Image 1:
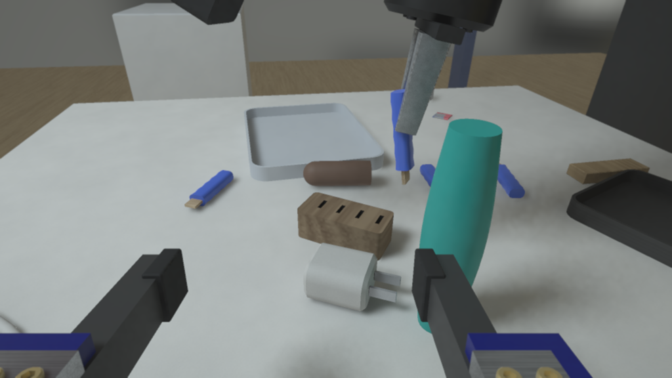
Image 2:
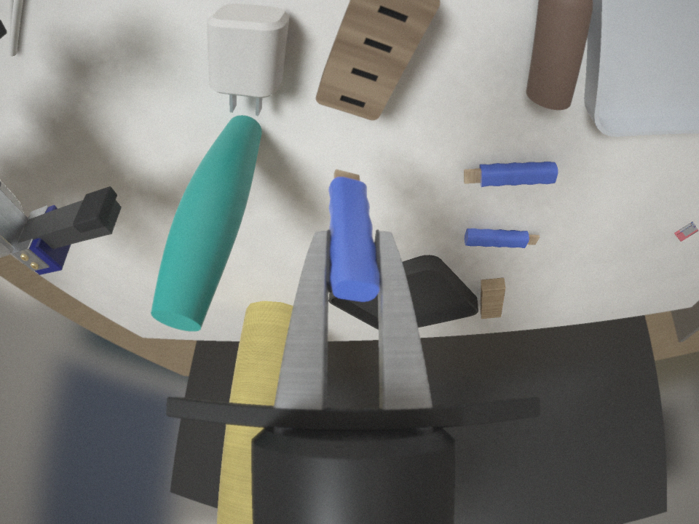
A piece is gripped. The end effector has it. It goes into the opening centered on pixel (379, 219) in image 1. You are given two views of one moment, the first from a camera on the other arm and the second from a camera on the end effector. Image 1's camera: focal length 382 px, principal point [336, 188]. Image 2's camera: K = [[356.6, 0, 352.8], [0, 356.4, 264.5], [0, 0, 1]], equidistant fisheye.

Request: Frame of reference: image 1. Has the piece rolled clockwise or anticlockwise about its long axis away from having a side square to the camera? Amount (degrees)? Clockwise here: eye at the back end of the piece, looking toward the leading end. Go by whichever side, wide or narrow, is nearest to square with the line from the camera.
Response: Unclear from this view: somewhere between 43° clockwise and 15° clockwise. A closer look or another angle would help.

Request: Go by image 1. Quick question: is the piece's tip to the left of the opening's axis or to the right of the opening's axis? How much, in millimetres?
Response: Right, 14.2 mm

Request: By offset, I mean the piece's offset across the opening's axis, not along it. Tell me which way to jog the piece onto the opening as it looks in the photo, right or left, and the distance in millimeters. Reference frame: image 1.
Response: Left, 14.2 millimeters

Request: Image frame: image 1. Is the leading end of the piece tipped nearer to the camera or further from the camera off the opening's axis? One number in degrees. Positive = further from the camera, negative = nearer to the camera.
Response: -7

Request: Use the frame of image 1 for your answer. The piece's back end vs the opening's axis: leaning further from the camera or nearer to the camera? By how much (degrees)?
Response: Further, 7°

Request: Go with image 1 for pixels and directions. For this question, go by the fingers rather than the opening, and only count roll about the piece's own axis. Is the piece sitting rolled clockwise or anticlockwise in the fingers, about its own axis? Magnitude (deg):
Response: Clockwise, 20°

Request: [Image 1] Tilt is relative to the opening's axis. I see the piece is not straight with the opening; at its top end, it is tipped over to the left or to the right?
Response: It is tipped to the left.

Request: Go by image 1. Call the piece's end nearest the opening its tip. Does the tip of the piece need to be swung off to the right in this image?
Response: No.
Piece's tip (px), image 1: [406, 182]
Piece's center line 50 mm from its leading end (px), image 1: [400, 99]
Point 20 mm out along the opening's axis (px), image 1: [381, 193]
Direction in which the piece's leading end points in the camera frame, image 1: [0.13, 0.92, 0.36]
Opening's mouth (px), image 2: [352, 101]
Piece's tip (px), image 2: [346, 173]
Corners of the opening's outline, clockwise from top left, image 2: [341, 94], [365, 102], [363, 107], [339, 100]
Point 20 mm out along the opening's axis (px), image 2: [348, 130]
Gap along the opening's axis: 29.1 mm
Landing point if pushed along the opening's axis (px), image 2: [352, 127]
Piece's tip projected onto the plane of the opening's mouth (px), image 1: [401, 221]
